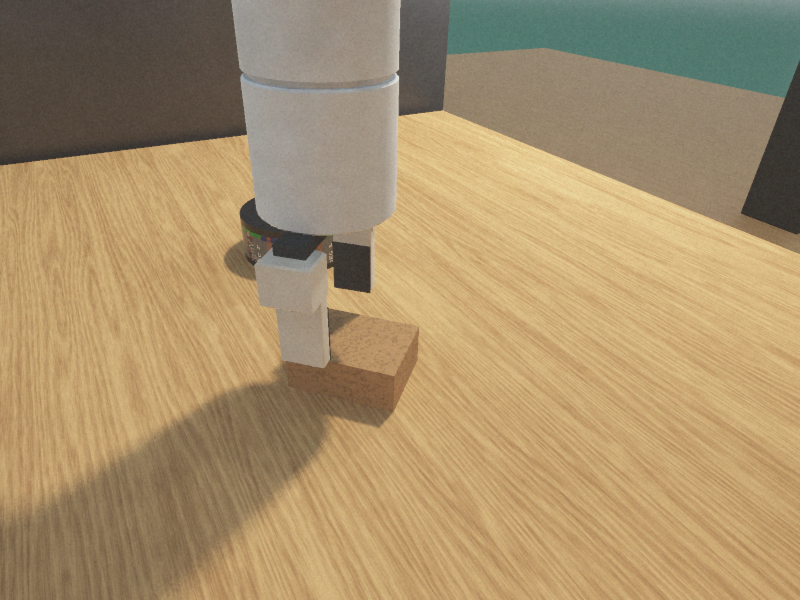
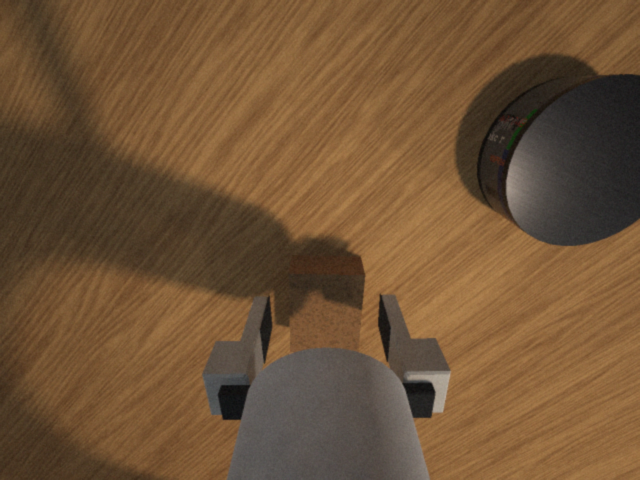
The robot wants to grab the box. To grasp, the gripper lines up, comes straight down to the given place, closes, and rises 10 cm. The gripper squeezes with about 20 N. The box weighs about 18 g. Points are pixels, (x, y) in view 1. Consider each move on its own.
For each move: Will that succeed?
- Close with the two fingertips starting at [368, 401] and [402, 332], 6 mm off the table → Yes
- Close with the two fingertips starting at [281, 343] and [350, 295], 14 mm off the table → No
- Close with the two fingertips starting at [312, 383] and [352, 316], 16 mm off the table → Yes
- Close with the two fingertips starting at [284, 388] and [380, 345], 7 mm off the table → No
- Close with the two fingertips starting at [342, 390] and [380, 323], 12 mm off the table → Yes
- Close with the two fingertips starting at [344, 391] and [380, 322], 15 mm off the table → Yes
